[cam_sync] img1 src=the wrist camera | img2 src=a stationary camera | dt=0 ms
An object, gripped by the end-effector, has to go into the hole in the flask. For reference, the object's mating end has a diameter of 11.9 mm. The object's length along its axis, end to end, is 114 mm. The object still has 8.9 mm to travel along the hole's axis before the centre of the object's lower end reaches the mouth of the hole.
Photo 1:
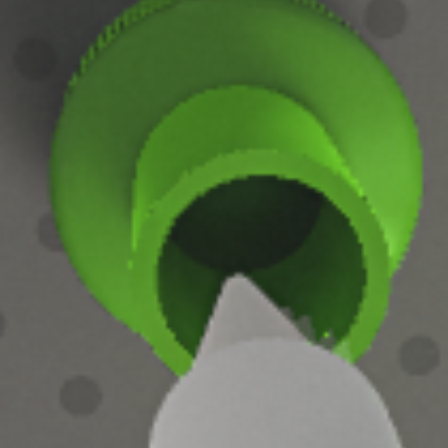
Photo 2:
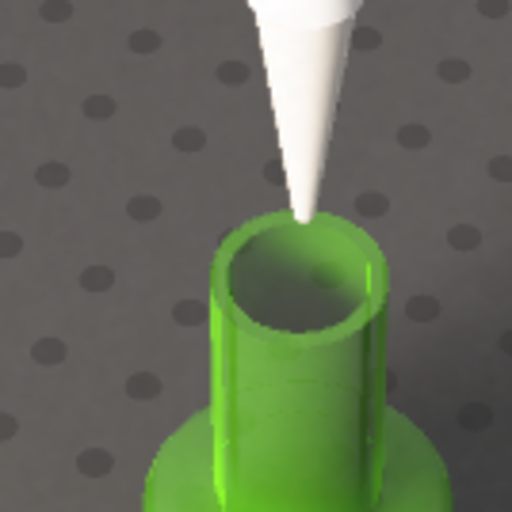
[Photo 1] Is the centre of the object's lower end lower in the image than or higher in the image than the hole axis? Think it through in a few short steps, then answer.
Tip at [238, 290], hole at [261, 278]
Gap along the axis ≈ 8.9 mm
Pushed straight in, it lands at [233, 265]
Its miss has a component of 13.5 px toward the top of the picture
Scale that way ≈ 11.97 px/mm
Offset = 13.5 / 11.97 = 1.1 mm
Answer: Higher
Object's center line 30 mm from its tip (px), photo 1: [261, 404]
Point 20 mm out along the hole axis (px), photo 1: [277, 342]
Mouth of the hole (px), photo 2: [299, 277]
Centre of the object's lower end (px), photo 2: [304, 214]
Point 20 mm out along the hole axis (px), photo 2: [299, 169]
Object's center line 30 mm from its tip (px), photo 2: [305, 44]
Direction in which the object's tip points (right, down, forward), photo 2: [-0.08, 0.64, 0.76]
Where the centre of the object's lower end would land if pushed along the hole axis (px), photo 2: [304, 261]

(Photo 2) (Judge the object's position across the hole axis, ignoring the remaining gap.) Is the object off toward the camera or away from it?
away
